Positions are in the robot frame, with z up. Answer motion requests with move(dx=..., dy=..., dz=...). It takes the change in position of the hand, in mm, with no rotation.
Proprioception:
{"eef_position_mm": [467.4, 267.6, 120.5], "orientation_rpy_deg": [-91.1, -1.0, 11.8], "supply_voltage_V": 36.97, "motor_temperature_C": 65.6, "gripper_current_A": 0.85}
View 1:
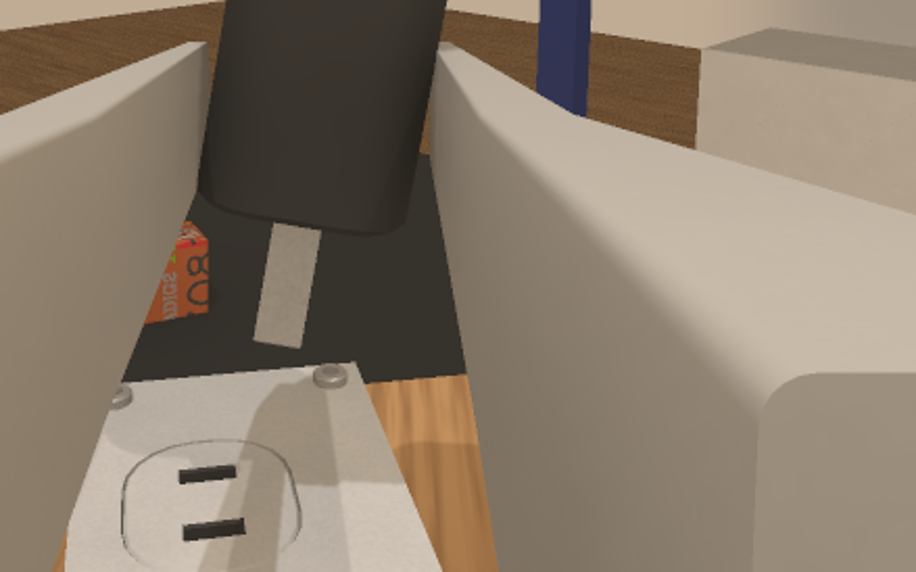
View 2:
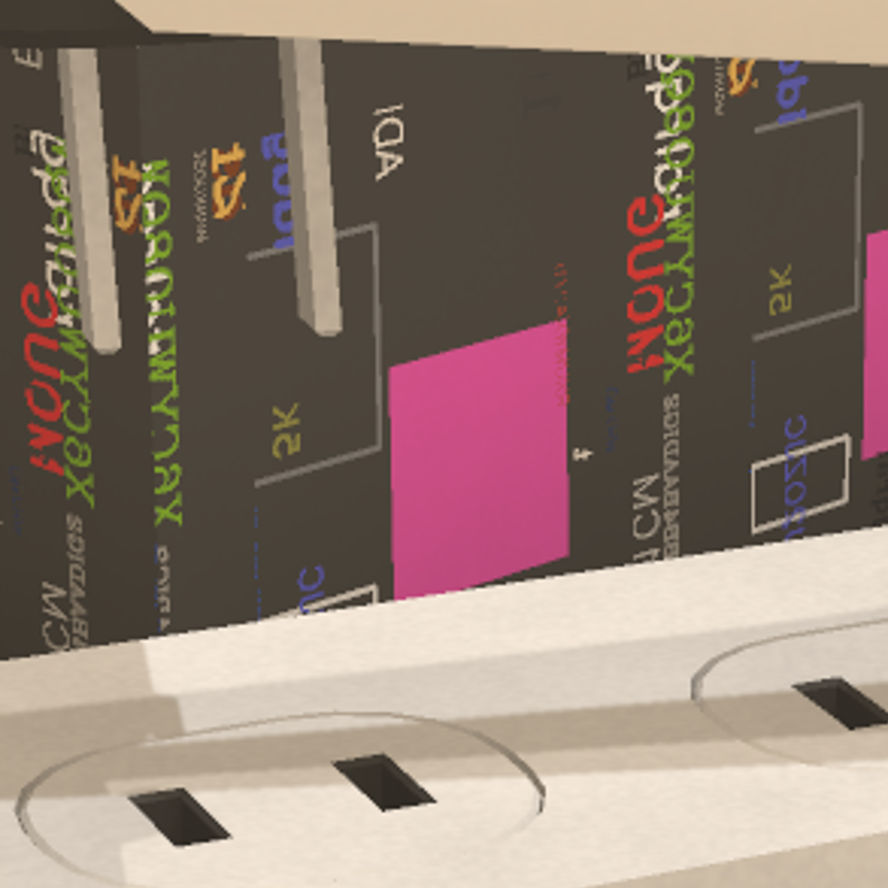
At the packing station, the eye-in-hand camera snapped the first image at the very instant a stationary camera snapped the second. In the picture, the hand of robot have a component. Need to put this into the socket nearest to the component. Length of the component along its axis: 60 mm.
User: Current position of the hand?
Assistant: [467.4, 267.6, 120.5]
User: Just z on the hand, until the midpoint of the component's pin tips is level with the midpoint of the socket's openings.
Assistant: move(dx=0.0, dy=0.0, dz=-25.5)
